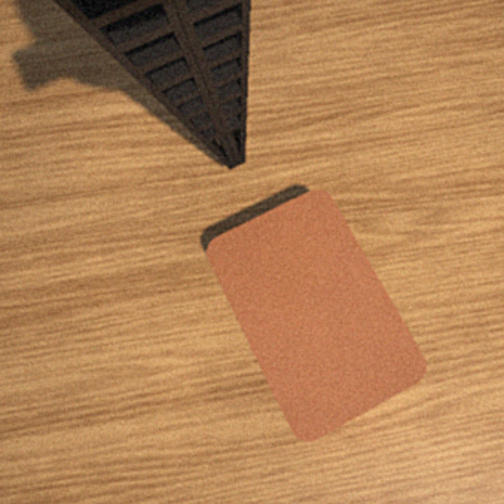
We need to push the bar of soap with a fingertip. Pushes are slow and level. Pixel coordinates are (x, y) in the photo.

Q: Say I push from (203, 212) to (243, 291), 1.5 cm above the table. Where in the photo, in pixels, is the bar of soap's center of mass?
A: (314, 311)

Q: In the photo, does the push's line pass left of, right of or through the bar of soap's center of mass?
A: Left of it

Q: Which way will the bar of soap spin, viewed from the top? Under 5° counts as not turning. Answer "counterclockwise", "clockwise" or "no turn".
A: counterclockwise
